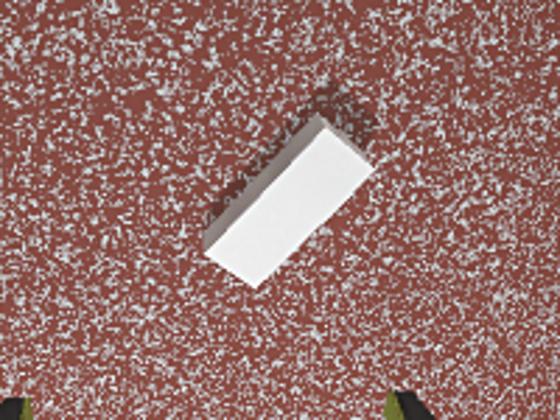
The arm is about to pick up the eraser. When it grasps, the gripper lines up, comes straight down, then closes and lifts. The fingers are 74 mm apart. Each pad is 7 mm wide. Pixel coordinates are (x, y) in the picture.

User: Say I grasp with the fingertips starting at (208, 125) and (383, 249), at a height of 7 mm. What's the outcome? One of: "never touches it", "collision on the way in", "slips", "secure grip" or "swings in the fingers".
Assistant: secure grip
